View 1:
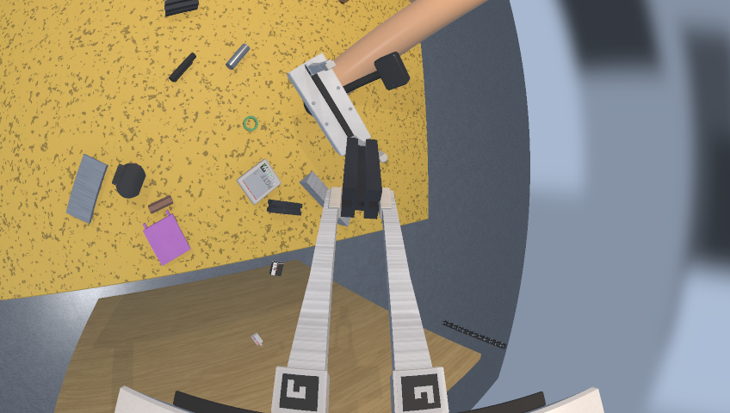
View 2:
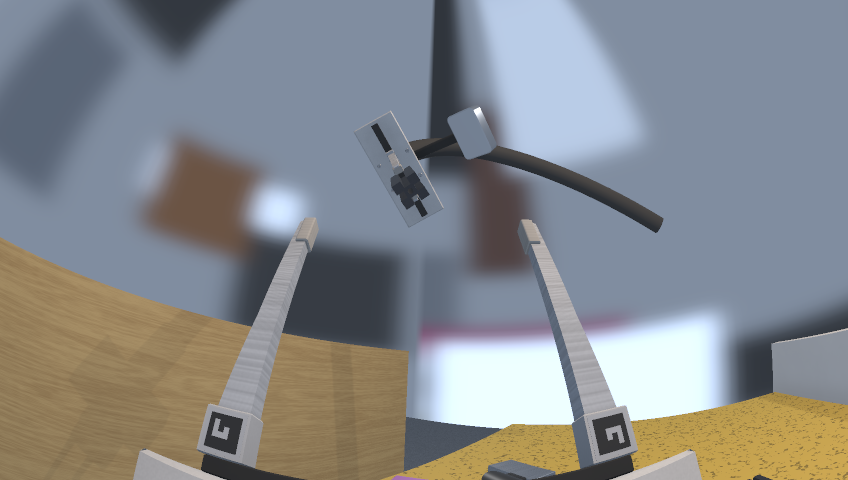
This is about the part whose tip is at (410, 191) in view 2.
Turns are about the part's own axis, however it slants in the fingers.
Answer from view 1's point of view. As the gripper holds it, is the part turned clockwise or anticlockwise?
Clockwise

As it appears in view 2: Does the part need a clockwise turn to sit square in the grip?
Yes

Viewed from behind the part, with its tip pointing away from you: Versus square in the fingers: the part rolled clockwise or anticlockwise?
Clockwise

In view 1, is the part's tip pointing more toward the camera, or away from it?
Away

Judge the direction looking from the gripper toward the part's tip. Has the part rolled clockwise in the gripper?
Yes
